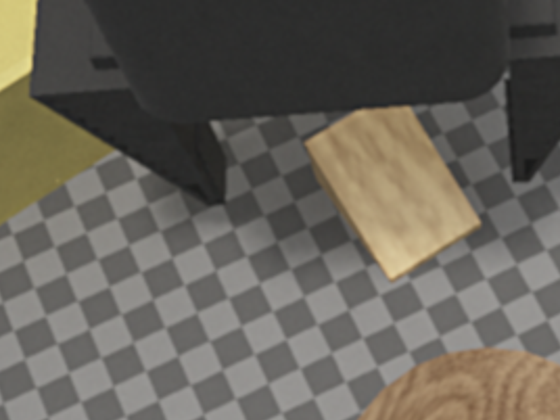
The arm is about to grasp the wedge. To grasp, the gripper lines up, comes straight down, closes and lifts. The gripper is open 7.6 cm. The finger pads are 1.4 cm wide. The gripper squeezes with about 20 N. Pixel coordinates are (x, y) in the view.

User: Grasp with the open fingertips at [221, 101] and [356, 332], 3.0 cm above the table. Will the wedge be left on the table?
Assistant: Yes.
